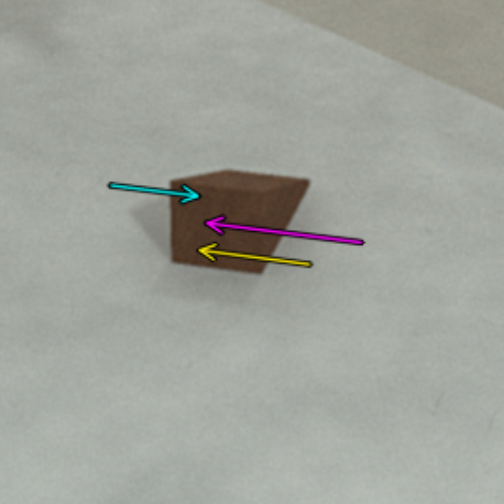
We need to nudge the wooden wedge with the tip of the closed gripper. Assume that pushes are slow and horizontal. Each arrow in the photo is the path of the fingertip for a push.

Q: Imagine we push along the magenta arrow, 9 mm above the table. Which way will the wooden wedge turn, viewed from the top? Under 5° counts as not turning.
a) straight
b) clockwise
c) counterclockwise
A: b
